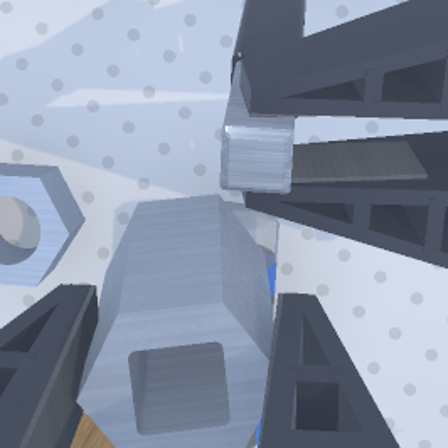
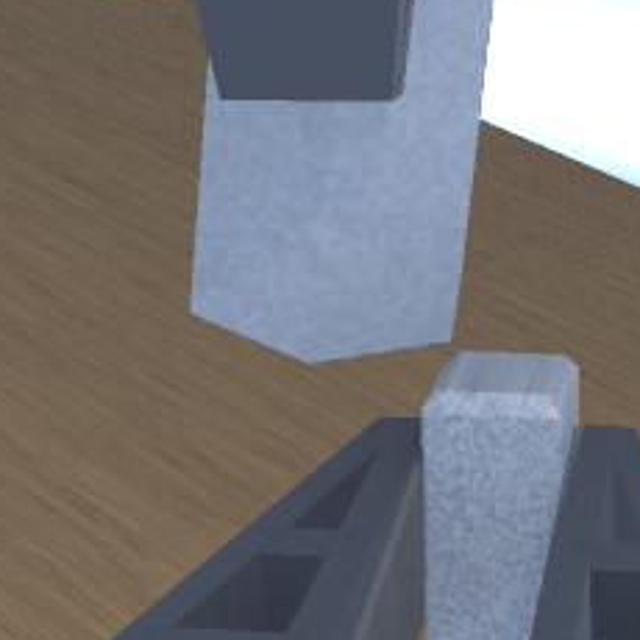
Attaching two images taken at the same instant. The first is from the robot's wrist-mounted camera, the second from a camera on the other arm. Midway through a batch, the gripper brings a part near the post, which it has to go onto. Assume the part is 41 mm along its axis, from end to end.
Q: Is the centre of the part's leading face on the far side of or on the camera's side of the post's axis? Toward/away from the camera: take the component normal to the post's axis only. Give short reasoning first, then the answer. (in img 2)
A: Img 2: leading end at x=331, y=296, post at x=503, y=372
Img 1: leading end at x=185, y=261, post at x=255, y=164
Let g be the gap along the axis, d the offset away from img 2's camera, and s the offset to the right in img 2
s ≈ -16.0 mm
In img 2 it looks 7.8 mm out along the axis: 0.93 g + 0.37 d + 0.02 s = 7.8
In img 1 it looks -10.3 mm across the axis (right is positive): -0.96 d - 0.29 s = -10.3
Solving: g = 2.5 mm, d = 15.6 mm
Answer: Far side
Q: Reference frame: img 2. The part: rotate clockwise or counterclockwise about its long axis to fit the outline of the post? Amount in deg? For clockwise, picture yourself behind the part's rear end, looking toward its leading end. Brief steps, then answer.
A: Across its leading end, its midline runs from x=206, y=282 to x=455, y=309
Matched to the post, that would run from x=210, y=275 to x=453, y=317
So it's rolled about 8° counterclockwise
Answer: Clockwise, 8°
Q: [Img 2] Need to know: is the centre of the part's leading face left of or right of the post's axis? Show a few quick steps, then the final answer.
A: Leading end at x=331, y=296, post at x=503, y=372
Gap along the axis ≈ 2.5 mm
Pushed straight on, it lands at x=332, y=320
Its miss has a component of 169.6 px left
Scale that way ≈ 10.59 px/mm
Offset = 169.6 / 10.59 = 16.0 mm
Answer: Left
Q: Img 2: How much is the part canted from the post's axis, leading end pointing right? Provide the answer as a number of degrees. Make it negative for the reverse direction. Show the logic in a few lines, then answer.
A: Leading end at x=331, y=296
20 mm back along its center line: x=350, y=107
If it were straight, that would be at x=327, y=98
The difference has a component of 24.3 px right
At about 10.51 px/mm, that's 24.3 / 10.51 = 2.3 mm
Its rear end leans asin(2.3 / 20) = 7° that way, so its leading end points left
Answer: -7
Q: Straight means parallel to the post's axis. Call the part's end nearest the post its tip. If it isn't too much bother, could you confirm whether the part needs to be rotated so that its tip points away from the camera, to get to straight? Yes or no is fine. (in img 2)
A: No
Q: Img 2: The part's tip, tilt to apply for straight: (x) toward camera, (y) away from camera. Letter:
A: x
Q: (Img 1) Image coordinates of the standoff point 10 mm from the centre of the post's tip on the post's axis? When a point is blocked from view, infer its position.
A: x=252, y=192
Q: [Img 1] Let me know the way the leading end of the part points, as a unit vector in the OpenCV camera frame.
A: [-0.09, -0.20, 0.98]
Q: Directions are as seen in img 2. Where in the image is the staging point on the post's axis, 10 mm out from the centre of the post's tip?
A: x=502, y=266
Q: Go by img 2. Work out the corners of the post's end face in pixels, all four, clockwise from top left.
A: x=457, y=348, x=567, y=353, x=552, y=396, x=433, y=392
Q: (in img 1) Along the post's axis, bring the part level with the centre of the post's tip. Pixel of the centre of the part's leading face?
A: x=187, y=253
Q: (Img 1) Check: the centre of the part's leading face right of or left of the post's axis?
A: Left
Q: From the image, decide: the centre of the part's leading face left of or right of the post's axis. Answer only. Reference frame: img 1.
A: Left
